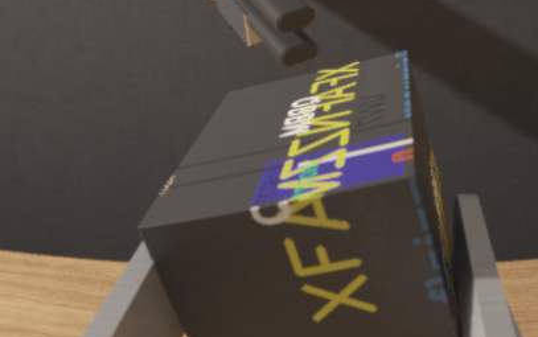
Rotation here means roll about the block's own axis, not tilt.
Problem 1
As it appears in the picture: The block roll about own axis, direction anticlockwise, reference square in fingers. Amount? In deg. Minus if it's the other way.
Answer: 14
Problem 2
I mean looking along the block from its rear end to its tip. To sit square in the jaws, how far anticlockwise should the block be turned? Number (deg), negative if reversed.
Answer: -14
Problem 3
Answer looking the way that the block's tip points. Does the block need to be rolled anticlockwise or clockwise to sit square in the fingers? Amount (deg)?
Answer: clockwise, 14°
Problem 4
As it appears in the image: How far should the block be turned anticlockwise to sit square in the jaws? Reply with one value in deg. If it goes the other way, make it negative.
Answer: -14
